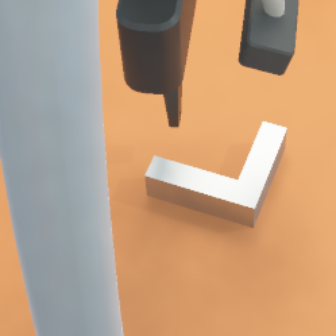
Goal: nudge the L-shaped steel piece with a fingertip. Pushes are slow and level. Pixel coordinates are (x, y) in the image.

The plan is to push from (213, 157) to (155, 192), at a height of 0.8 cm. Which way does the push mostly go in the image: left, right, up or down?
left

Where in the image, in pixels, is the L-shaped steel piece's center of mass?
(227, 180)

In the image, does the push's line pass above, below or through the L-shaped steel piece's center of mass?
Above it

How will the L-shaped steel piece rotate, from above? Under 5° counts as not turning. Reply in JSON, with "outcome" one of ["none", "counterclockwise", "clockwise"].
{"outcome": "counterclockwise"}
